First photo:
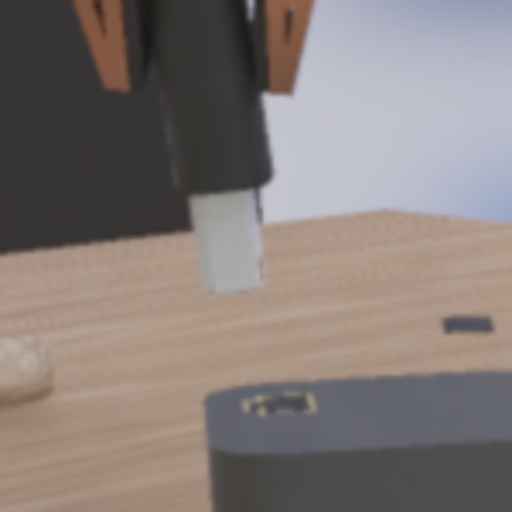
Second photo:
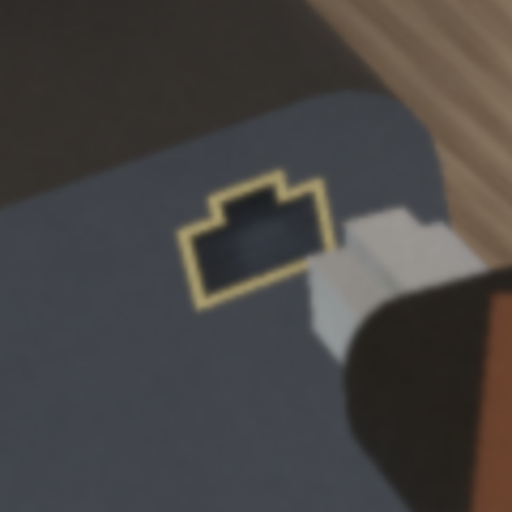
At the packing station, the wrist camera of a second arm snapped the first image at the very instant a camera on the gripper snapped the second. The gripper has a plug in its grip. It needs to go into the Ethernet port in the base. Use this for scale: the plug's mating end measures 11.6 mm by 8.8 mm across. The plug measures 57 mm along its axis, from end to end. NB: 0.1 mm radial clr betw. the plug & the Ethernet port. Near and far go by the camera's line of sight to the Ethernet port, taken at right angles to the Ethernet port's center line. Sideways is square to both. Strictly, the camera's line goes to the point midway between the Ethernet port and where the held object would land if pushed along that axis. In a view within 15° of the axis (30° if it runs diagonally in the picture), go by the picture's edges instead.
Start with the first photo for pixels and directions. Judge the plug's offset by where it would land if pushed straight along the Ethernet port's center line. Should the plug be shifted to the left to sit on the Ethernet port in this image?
No

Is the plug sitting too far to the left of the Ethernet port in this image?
Yes

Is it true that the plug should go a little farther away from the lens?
No

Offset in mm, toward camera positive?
-4.6 mm

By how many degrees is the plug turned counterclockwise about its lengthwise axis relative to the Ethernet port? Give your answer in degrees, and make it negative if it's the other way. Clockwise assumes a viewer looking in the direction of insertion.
-7.3

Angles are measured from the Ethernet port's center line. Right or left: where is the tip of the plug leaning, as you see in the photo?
right

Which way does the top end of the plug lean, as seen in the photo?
Left
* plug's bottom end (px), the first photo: (242, 286)
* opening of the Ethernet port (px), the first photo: (286, 403)
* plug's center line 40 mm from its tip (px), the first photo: (200, 17)
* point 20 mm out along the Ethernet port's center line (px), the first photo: (278, 273)
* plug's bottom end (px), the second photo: (377, 274)
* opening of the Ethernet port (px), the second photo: (259, 243)
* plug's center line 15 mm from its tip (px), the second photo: (454, 359)
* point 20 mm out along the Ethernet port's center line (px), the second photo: (345, 363)
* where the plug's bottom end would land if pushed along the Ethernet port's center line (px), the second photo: (298, 175)
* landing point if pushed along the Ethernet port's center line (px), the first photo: (249, 399)
